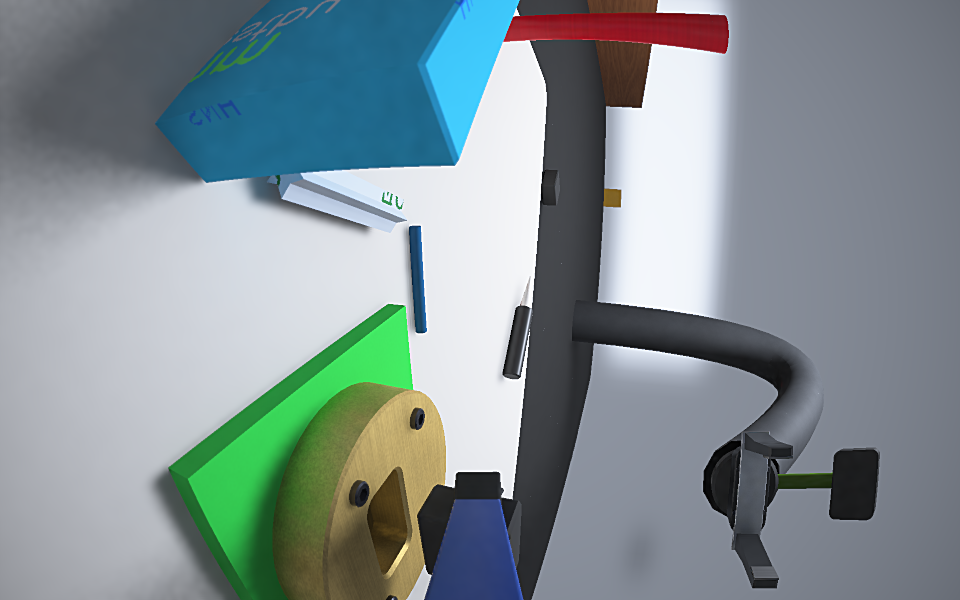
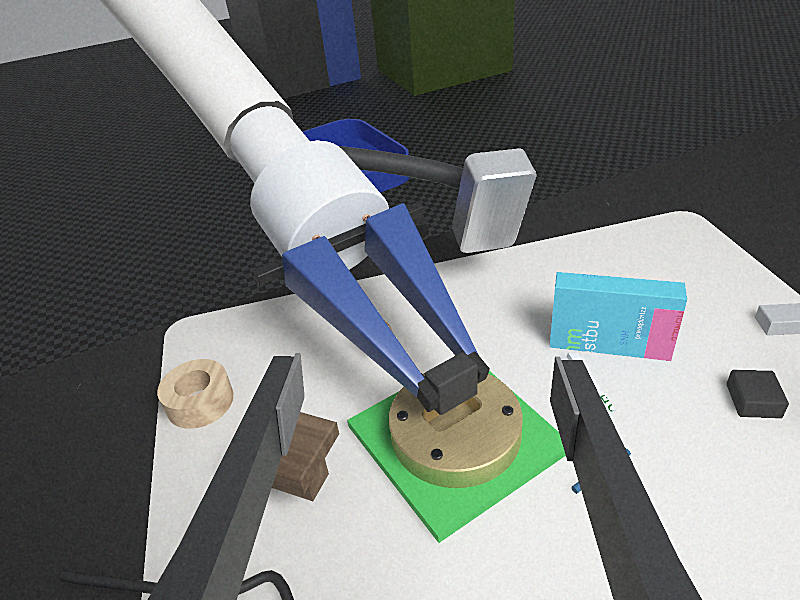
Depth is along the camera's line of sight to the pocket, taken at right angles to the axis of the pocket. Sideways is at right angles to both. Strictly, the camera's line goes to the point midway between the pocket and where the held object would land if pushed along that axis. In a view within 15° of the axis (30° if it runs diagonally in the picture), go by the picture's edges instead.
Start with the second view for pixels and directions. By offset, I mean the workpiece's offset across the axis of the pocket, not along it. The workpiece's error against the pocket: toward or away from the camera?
Toward
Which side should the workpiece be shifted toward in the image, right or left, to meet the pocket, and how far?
Left, 1 mm
